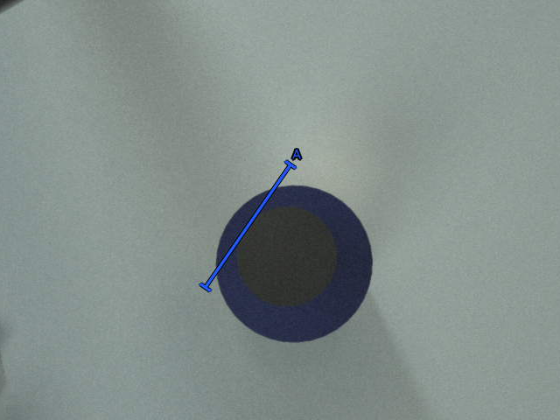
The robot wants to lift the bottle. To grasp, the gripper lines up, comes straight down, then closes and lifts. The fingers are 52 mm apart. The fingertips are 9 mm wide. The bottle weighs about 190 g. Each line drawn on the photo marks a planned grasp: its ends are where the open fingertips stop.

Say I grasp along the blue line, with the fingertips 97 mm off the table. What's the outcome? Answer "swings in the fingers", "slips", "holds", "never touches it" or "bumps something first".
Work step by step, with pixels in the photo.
Open fingertips: [205, 287] and [290, 164]
Way in: clear.
The fingers overlap it by 7 mm from their tips.
They meet a corner or a slope.
That's too steep for friction to hold.
Answer: slips
